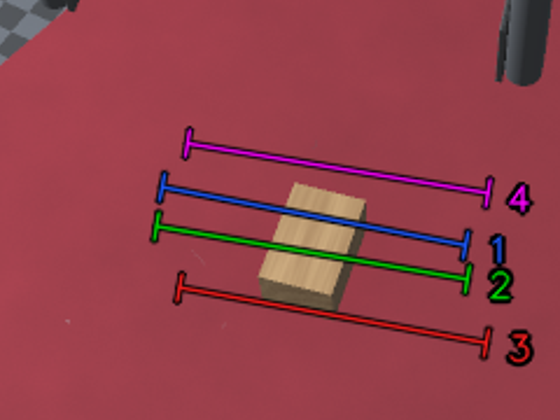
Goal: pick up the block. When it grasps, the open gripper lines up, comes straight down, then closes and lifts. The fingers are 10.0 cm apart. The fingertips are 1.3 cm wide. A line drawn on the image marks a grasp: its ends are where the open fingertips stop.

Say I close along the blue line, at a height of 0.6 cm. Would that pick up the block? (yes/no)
yes
